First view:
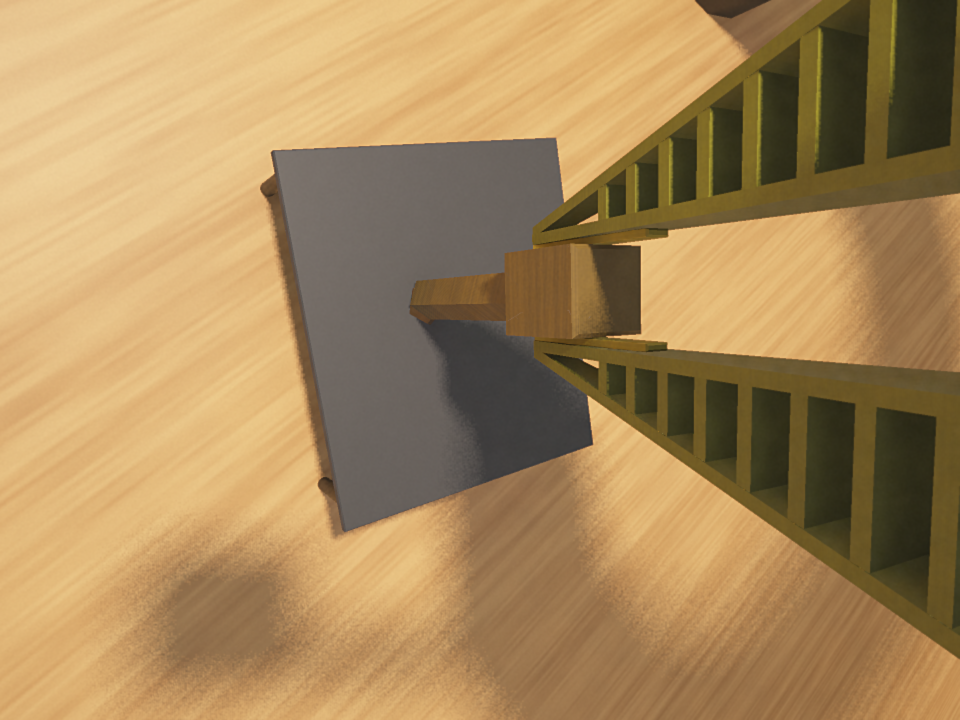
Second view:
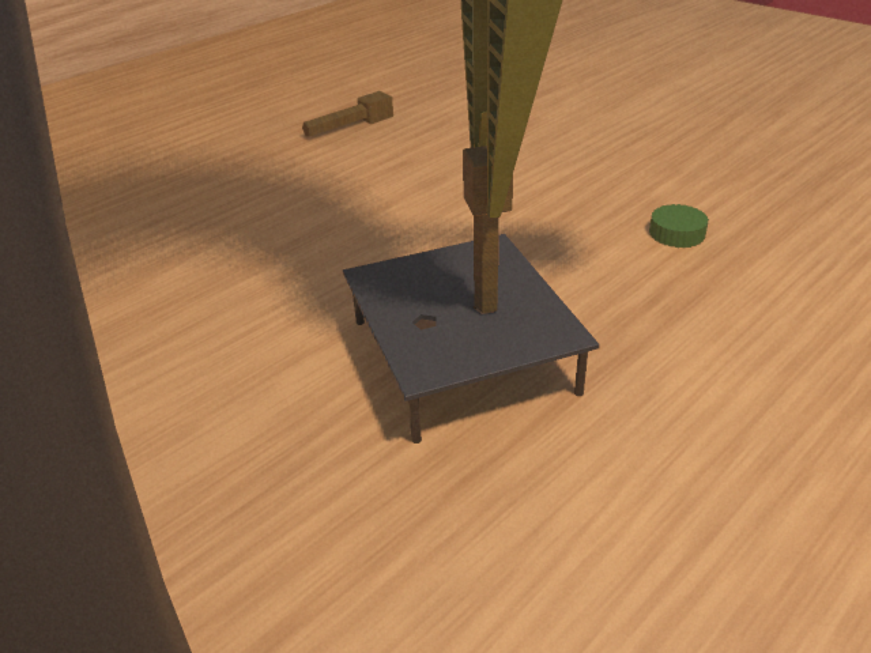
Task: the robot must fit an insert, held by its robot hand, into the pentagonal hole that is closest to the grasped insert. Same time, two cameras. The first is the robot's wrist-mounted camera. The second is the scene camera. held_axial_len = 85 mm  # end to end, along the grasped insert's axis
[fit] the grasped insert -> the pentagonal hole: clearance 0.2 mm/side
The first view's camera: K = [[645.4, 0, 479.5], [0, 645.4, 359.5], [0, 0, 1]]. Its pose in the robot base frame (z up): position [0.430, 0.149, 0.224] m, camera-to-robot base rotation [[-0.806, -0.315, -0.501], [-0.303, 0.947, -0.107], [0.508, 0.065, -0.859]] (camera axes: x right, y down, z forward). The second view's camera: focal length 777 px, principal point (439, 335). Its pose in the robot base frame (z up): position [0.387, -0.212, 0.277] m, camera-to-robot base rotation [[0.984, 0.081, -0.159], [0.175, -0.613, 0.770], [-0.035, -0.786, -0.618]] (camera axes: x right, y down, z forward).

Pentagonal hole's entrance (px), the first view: (426, 303)
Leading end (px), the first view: (428, 297)
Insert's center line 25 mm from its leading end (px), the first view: (466, 296)
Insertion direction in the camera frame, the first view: [-0.51, -0.07, 0.86]
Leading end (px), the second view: (487, 305)
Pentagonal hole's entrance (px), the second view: (485, 306)
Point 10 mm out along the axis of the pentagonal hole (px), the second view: (485, 291)
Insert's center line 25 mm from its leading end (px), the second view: (487, 265)
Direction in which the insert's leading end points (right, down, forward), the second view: [0.04, 0.79, 0.62]
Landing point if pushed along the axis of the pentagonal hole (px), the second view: (487, 308)
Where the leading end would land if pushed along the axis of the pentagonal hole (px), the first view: (425, 298)
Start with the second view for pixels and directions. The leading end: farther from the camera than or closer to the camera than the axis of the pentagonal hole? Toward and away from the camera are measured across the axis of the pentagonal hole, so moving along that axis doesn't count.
Closer
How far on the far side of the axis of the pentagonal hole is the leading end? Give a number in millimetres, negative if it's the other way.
-1.7
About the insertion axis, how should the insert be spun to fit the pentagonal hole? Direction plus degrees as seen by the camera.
CCW 8°
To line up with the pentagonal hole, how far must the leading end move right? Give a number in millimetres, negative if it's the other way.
-0.8
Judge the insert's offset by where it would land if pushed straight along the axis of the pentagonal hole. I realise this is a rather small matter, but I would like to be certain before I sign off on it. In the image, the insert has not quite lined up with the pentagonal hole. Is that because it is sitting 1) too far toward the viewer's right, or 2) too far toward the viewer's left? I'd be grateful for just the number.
1
